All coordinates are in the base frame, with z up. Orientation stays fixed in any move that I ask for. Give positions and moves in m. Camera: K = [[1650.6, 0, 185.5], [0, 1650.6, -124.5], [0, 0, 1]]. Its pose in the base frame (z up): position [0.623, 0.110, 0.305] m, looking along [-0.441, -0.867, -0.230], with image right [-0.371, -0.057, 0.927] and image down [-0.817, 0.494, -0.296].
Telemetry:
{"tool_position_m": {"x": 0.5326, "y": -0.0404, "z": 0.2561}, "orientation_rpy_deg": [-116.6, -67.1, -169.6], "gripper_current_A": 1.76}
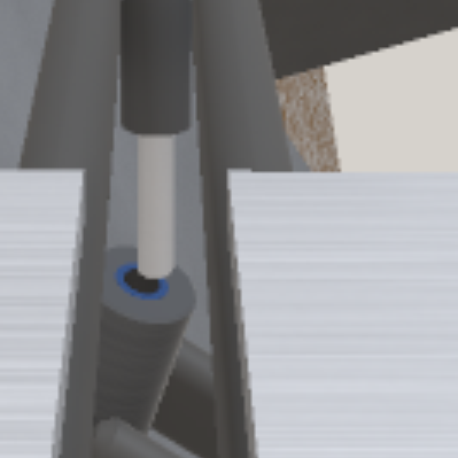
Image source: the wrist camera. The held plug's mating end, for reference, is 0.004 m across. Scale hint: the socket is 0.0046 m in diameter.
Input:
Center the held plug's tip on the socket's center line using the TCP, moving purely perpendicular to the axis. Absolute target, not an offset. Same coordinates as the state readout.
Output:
{"x": 0.5315, "y": -0.0492, "z": 0.2556}
